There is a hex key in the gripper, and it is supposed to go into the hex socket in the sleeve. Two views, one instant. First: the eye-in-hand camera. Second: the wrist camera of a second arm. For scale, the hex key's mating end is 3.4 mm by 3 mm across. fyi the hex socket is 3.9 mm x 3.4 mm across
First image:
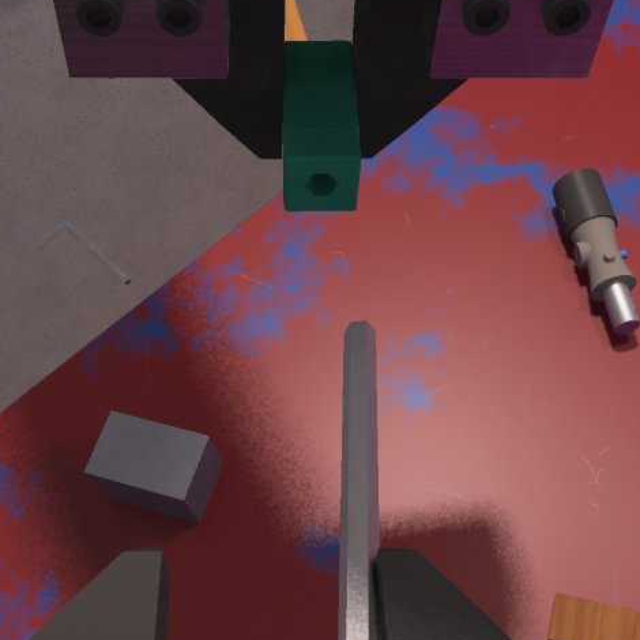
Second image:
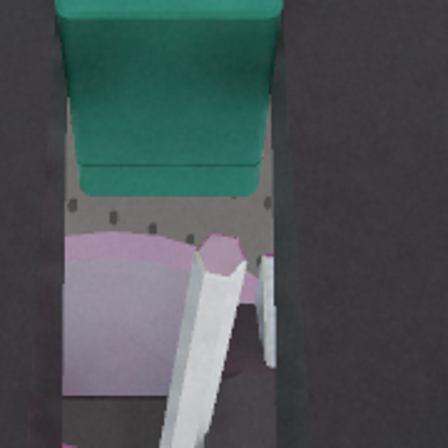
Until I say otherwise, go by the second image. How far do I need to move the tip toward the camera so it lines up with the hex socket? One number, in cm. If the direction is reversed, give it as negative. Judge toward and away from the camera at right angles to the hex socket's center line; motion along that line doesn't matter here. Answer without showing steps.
-0.06

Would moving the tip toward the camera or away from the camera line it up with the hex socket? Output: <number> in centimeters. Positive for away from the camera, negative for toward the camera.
0.06

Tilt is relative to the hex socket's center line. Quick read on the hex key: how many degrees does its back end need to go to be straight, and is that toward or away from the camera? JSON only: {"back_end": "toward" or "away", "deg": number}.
{"back_end": "away", "deg": 9}

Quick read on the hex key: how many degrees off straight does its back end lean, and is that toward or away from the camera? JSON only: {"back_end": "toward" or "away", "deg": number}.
{"back_end": "toward", "deg": 9}

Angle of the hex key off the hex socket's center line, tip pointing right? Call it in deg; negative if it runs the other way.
3

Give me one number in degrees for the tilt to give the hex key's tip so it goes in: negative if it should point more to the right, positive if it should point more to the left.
+3°

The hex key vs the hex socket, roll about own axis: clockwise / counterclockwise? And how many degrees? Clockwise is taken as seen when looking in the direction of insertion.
counterclockwise, 10°
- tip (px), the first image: [359, 330]
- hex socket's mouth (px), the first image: [321, 186]
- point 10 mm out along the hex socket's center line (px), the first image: [324, 244]
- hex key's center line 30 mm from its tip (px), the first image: [359, 559]
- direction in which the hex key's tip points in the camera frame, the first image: [0.07, -0.73, 0.68]
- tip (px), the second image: [221, 255]
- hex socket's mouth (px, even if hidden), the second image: [169, 116]
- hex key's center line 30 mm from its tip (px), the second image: [186, 424]
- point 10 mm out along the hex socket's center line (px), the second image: [169, 175]
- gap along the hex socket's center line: 2.38 cm
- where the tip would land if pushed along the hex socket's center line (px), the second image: [232, 130]
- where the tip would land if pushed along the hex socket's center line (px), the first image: [349, 181]

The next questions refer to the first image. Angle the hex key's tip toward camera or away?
toward

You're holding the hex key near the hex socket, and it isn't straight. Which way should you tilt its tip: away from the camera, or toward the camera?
toward

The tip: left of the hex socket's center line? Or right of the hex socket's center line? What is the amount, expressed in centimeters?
right, 0.34 cm
